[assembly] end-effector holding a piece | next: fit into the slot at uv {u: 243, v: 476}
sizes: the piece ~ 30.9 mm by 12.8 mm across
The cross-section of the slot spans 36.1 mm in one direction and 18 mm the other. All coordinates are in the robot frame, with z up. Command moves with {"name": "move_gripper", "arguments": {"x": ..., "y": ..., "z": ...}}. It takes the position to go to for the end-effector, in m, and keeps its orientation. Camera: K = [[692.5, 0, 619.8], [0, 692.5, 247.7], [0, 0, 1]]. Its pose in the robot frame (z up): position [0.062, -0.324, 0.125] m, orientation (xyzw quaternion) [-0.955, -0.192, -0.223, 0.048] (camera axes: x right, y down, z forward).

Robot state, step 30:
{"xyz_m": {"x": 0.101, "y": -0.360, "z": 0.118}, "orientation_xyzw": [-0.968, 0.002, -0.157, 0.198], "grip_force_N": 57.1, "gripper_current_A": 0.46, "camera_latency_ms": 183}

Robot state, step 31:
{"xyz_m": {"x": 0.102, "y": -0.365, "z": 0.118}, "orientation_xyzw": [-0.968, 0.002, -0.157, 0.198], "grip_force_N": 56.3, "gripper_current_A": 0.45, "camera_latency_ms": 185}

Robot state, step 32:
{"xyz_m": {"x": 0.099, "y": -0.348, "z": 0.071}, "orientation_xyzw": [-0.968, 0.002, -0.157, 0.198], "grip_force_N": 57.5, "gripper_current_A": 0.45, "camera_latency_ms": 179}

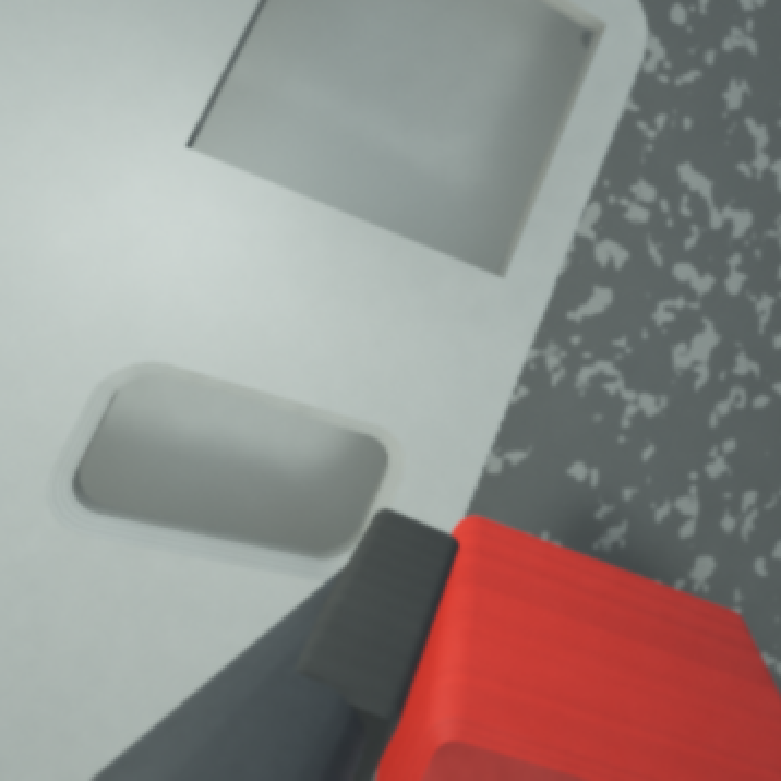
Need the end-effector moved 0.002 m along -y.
{"name": "move_gripper", "arguments": {"x": 0.099, "y": -0.350, "z": 0.071}}
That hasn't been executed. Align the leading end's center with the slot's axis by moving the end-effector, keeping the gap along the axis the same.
{"name": "move_gripper", "arguments": {"x": 0.069, "y": -0.354, "z": 0.071}}
